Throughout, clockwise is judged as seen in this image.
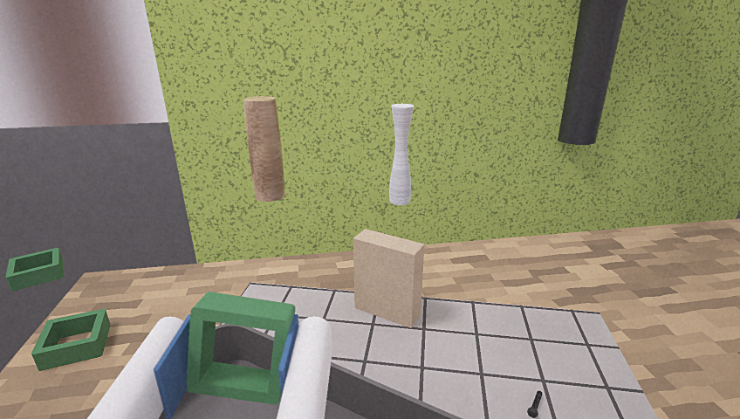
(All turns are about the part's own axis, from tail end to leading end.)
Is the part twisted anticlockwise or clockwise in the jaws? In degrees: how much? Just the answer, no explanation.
9 deg clockwise
